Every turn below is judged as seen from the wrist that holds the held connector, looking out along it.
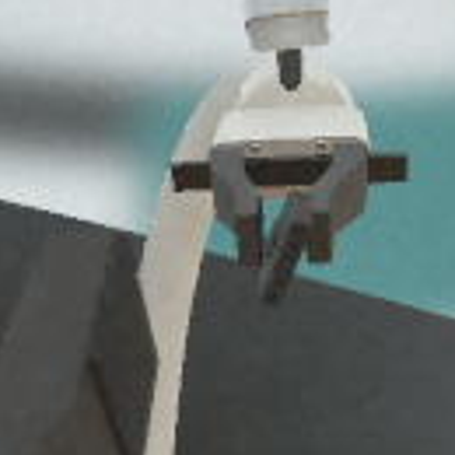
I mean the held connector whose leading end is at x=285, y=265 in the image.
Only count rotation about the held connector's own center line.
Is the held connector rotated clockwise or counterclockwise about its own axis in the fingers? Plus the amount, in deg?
counterclockwise, 24 degrees
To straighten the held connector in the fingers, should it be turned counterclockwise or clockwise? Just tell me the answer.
clockwise
